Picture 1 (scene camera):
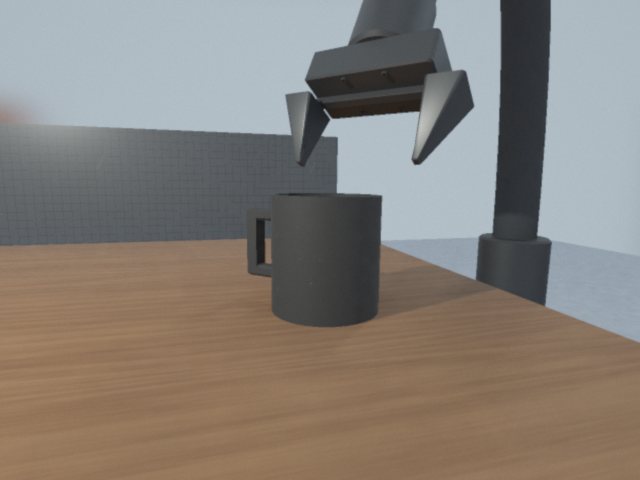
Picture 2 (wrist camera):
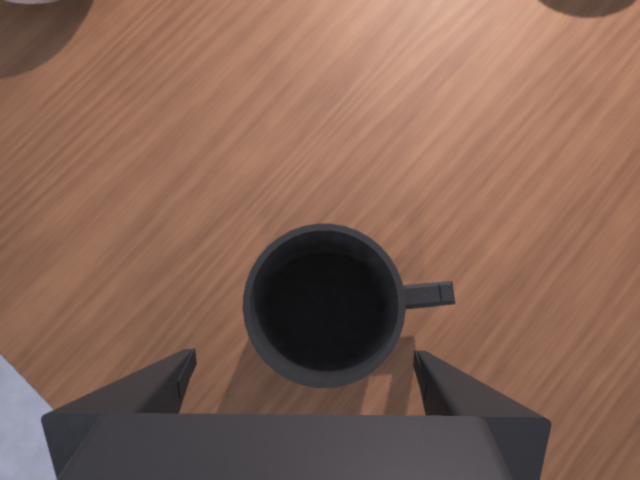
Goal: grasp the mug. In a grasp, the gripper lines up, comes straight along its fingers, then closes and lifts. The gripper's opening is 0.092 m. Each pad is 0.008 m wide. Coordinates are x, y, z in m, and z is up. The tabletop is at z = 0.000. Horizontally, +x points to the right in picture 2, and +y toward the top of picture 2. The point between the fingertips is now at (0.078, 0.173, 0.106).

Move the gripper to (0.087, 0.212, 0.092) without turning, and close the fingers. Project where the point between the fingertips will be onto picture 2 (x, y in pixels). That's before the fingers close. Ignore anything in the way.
(324, 269)

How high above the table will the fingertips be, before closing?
0.092 m

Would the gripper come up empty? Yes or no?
Yes

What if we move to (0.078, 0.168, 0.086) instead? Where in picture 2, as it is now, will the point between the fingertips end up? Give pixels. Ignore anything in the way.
(306, 363)

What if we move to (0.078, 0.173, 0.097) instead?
(305, 355)

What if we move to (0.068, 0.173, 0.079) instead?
(286, 352)

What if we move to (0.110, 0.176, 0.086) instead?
(374, 346)
